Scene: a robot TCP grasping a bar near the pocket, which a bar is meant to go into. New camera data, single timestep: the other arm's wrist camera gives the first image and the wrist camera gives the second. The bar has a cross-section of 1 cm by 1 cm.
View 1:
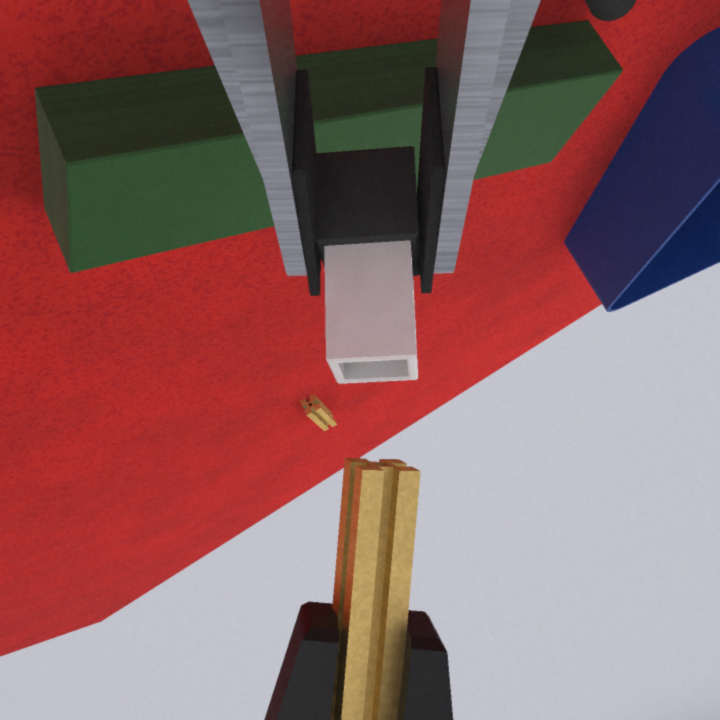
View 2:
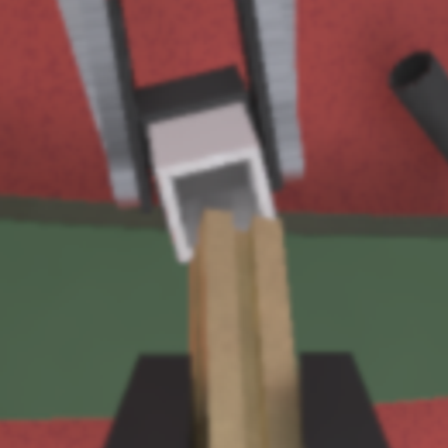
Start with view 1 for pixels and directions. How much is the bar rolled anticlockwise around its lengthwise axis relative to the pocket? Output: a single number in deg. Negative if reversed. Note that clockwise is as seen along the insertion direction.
-24

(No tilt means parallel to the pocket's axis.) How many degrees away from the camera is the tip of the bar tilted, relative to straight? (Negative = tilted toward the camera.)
-19°

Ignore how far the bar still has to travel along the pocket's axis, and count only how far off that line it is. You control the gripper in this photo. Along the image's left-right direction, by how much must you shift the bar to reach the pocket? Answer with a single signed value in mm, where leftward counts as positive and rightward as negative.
+1 mm

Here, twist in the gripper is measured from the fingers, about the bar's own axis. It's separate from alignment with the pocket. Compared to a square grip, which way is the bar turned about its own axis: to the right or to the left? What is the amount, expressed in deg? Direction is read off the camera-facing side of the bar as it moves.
13° right

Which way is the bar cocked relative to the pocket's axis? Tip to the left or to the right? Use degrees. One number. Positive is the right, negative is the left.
+7

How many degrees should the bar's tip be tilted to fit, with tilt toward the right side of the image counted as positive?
-7°
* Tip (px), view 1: (381, 464)
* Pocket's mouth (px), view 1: (374, 371)
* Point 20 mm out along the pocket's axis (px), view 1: (378, 486)
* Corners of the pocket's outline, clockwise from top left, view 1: (337, 363), (406, 360), (409, 378), (344, 381)
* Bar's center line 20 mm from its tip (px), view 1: (371, 581)
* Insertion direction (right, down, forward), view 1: [-0.03, -0.96, 0.29]
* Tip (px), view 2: (234, 241)
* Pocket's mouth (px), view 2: (218, 205)
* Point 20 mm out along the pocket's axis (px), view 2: (233, 262)
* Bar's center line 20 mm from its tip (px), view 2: (240, 355)
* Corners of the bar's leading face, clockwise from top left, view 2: (204, 208), (280, 219), (262, 272), (189, 263)
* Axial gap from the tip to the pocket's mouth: 17 mm
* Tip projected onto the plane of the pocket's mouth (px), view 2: (221, 196)
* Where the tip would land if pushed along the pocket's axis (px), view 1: (378, 368)

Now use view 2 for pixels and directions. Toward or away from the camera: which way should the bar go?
Away from the camera
